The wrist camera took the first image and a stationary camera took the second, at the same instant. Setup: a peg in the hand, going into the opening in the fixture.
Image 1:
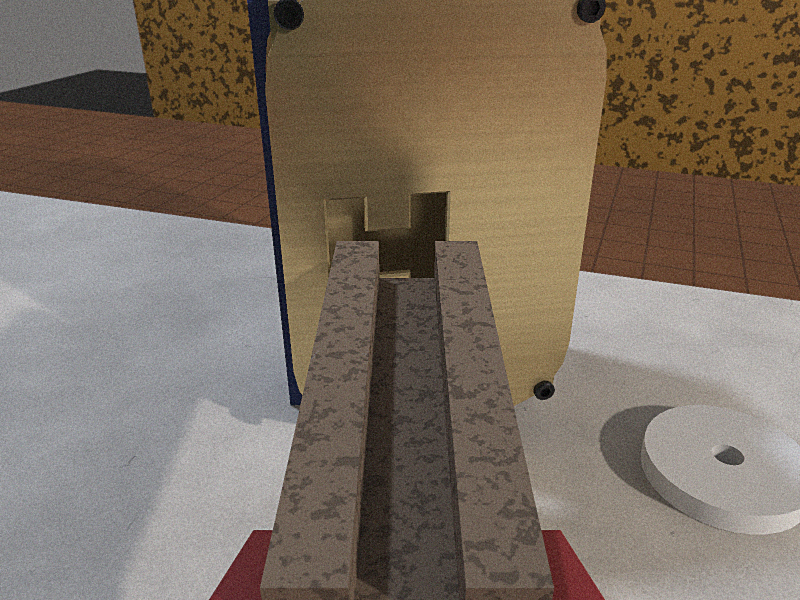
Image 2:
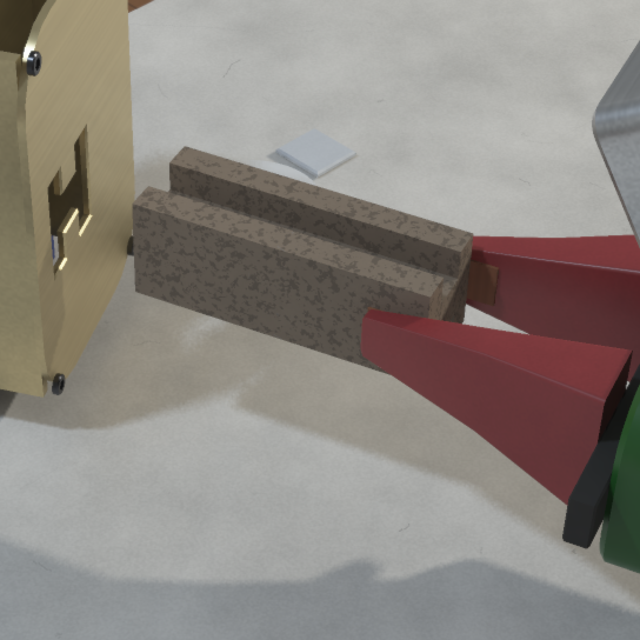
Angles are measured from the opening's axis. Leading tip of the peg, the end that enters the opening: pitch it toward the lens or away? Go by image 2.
Toward the lens

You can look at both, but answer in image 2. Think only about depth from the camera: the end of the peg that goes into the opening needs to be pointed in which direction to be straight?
Toward the camera

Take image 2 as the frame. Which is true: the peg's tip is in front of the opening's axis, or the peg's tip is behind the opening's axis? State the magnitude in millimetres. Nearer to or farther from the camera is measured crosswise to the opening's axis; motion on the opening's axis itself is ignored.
0 mm

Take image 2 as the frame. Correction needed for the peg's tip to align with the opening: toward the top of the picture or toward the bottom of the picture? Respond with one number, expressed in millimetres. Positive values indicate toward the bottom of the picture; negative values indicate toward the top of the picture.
0

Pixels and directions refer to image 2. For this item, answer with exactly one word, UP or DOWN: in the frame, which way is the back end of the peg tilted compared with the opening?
DOWN

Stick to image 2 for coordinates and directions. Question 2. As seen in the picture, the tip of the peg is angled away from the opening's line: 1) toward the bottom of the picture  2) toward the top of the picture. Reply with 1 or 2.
2
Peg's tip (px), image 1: (406, 301)
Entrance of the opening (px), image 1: (388, 253)
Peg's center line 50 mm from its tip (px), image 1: (406, 498)
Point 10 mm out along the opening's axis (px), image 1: (396, 273)
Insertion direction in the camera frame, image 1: [-0.18, -0.48, 0.86]
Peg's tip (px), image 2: (159, 218)
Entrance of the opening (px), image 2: (70, 202)
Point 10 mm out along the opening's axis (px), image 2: (111, 209)
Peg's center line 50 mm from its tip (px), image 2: (355, 280)
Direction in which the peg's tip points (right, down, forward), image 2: [-0.92, -0.31, 0.26]
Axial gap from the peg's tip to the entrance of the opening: 22 mm
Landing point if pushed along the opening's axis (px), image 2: (70, 202)
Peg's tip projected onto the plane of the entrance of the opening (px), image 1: (388, 253)
